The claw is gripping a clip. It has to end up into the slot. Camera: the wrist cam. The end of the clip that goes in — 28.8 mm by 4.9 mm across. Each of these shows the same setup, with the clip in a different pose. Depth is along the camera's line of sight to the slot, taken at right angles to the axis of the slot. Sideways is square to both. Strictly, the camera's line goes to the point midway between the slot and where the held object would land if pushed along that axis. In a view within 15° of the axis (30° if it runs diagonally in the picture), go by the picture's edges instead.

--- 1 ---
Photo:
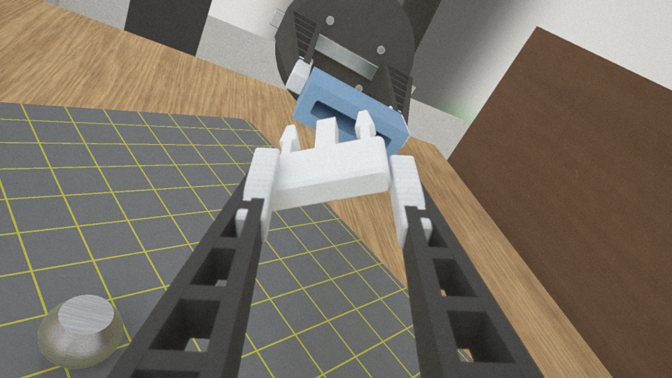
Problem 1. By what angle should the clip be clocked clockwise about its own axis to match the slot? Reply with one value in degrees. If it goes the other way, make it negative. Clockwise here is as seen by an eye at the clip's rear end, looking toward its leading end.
41
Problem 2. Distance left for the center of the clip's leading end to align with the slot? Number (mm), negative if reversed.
-7.7
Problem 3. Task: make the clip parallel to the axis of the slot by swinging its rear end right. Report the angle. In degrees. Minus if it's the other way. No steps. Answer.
0
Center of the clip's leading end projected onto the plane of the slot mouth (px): [328, 114]
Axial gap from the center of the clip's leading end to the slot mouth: 10.8 mm

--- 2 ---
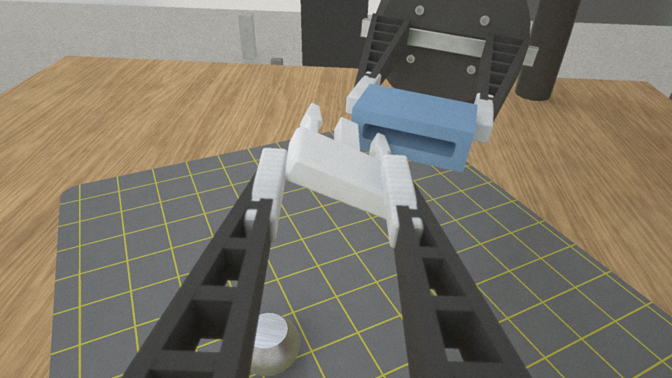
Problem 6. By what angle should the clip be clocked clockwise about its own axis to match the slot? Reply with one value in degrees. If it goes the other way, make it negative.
-22
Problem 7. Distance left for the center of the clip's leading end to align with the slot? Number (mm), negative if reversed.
-19.3
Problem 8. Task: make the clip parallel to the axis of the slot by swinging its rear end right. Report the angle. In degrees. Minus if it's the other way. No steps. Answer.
-17
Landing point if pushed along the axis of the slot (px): [349, 120]
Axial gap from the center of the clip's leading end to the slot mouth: 4.1 mm

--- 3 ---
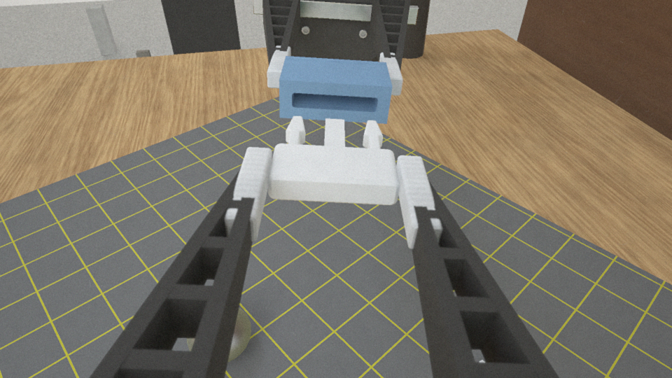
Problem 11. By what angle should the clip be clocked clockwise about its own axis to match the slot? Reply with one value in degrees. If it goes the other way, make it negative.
0
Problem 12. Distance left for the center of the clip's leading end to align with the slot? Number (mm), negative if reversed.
0.0
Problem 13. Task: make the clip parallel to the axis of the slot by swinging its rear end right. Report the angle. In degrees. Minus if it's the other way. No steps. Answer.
0
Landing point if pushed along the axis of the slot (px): [334, 102]
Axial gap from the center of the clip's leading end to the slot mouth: 16.3 mm

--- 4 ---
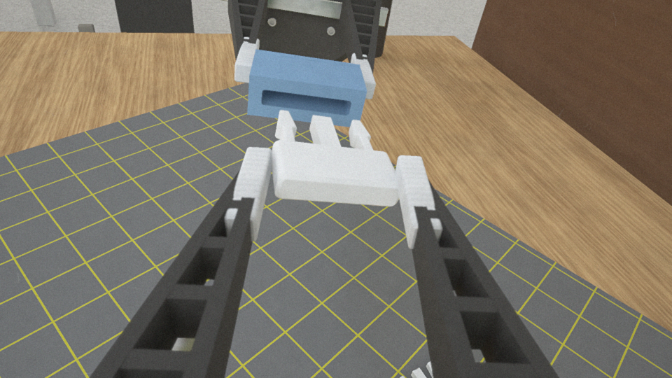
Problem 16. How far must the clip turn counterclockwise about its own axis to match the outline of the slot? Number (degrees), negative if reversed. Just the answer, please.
4
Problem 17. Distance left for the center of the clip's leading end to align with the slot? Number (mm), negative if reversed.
4.0
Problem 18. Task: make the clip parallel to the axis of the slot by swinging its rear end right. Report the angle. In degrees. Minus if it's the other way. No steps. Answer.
-7
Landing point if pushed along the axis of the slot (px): [318, 105]
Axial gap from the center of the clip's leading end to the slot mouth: 11.3 mm

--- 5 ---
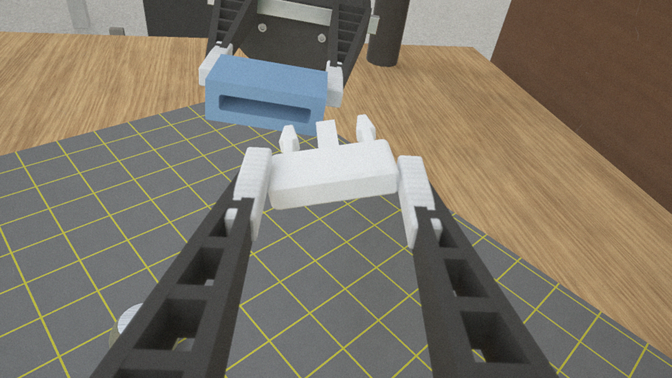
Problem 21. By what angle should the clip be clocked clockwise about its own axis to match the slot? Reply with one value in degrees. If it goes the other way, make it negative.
17
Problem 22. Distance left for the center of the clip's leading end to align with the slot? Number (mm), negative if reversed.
19.9
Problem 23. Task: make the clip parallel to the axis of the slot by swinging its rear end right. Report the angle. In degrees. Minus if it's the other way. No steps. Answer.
-4
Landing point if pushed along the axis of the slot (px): [326, 117]
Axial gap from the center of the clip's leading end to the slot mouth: 6.4 mm

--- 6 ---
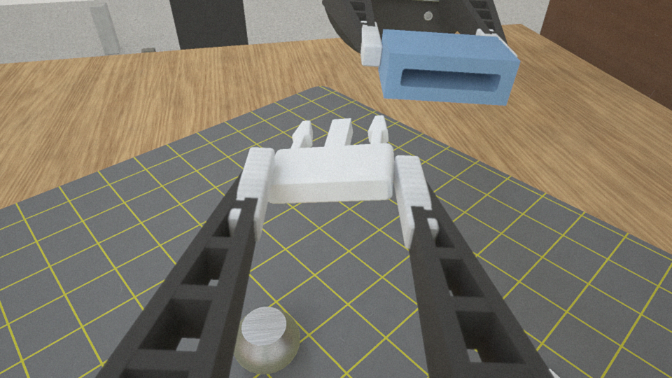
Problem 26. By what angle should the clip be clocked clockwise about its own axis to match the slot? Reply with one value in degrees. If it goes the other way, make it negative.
12
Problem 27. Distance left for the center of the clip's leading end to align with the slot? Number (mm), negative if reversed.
-34.4
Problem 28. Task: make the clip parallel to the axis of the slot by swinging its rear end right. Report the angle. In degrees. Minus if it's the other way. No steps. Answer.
8
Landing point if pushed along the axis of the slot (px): [343, 122]
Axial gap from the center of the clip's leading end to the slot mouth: 1.9 mm

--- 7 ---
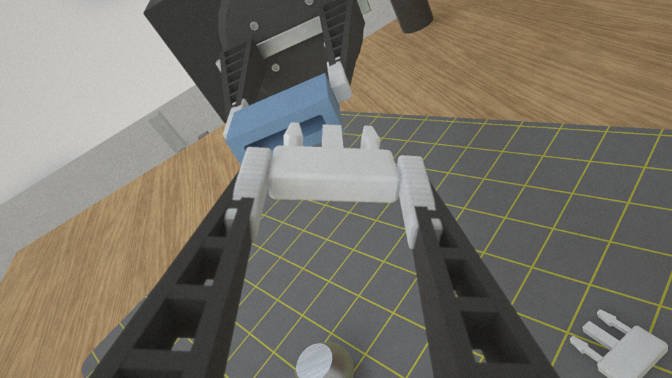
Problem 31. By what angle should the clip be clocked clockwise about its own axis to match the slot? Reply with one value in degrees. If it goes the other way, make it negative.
-26
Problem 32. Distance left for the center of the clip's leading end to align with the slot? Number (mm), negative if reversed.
15.2
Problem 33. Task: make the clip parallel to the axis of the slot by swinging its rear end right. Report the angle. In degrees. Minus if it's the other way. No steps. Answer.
2
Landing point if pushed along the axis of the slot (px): [329, 118]
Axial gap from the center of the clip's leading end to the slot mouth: 9.1 mm

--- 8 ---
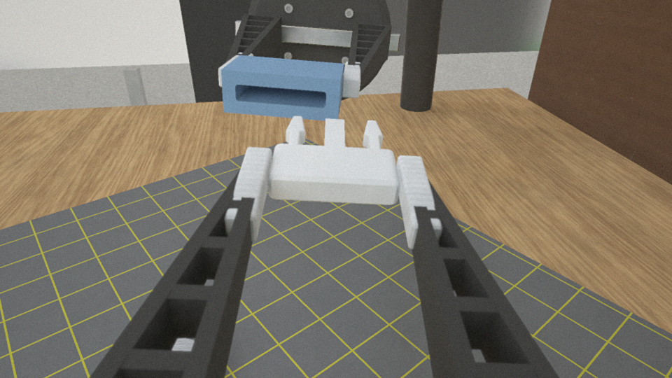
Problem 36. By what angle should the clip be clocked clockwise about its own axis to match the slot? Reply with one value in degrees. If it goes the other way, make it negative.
0
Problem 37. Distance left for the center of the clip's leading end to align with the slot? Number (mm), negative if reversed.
19.1
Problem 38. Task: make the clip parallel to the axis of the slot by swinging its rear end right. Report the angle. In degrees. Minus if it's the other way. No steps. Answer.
-6
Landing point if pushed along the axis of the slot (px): [335, 117]
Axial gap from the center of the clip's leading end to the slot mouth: 7.0 mm
